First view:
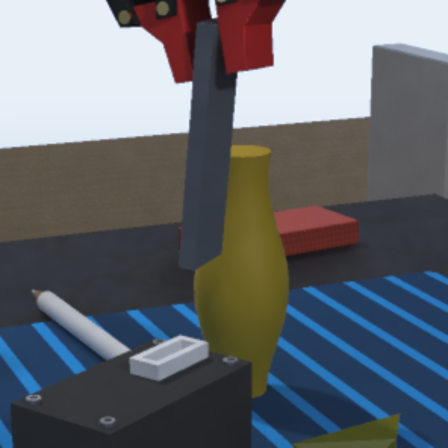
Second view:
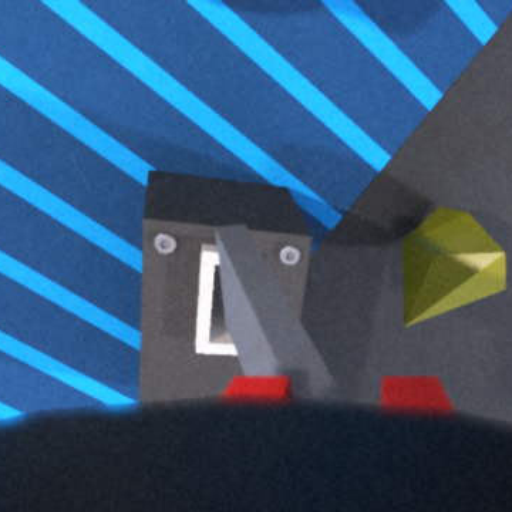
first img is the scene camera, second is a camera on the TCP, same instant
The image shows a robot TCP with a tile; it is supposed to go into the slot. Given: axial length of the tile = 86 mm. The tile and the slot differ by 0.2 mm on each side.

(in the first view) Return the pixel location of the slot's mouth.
(169, 349)
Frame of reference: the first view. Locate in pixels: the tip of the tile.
(200, 260)
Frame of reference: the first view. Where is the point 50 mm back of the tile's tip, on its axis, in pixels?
(211, 124)
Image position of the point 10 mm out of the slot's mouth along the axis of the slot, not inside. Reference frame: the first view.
(169, 323)
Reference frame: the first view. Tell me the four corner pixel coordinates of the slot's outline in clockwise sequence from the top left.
(141, 357), (181, 339), (196, 342), (156, 361)
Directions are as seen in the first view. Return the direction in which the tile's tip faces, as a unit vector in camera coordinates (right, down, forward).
[-0.08, 0.92, 0.38]
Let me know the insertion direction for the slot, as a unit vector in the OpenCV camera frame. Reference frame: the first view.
[0.01, 0.94, 0.33]
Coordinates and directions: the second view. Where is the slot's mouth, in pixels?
(224, 306)
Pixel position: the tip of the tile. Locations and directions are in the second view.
(234, 275)
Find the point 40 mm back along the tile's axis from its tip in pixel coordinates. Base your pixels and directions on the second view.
(275, 365)
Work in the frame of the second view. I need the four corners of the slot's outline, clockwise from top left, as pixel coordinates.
(214, 264), (240, 266), (233, 345), (208, 343)
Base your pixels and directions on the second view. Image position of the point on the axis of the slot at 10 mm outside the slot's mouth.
(226, 322)
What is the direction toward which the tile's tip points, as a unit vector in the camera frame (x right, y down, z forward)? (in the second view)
[-0.33, -0.52, 0.79]
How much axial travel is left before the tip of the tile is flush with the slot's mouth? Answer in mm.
28.0 mm
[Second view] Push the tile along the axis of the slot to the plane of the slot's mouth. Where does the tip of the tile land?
(226, 232)
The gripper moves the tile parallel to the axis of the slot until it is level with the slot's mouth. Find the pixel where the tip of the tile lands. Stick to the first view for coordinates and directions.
(200, 334)
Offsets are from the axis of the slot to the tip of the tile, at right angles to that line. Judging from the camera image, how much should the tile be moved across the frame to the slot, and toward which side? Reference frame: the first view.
11.4 mm toward the left
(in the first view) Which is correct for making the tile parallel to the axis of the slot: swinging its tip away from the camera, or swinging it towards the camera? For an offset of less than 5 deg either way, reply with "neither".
neither
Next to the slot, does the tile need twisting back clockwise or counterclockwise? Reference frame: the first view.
clockwise
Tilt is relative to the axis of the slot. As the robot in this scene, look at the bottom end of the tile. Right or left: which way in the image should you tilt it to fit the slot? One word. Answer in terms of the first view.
right
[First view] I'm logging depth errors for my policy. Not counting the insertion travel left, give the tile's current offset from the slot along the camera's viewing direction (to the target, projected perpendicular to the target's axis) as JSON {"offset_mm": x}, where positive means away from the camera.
{"offset_mm": 16.6}
